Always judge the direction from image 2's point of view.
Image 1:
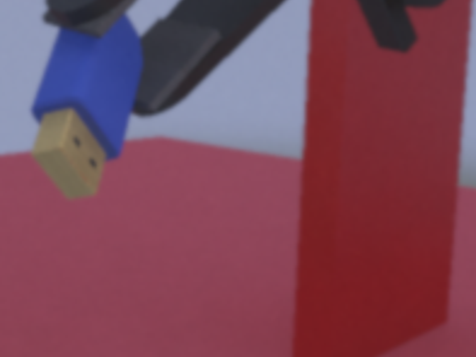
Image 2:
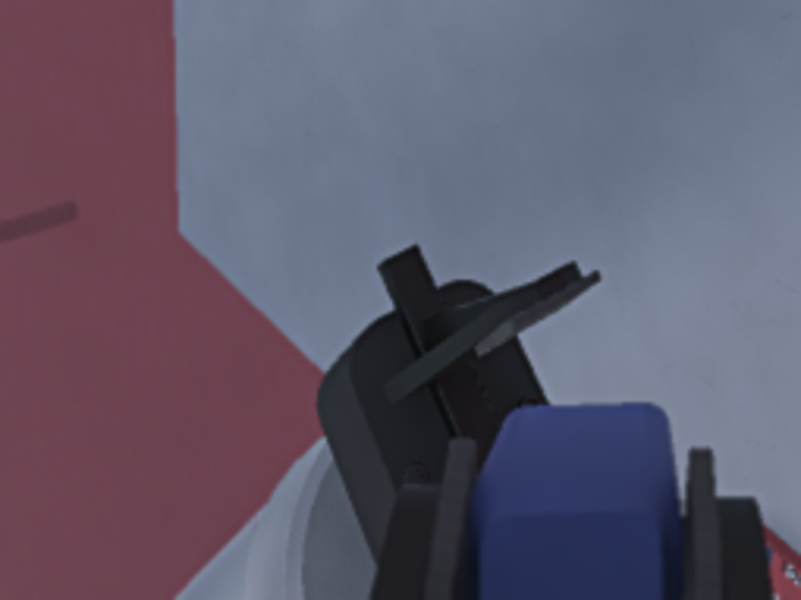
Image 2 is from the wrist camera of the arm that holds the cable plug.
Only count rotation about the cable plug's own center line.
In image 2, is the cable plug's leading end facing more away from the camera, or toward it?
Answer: Away
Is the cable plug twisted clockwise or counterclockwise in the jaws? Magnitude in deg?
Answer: 4.3 deg counterclockwise
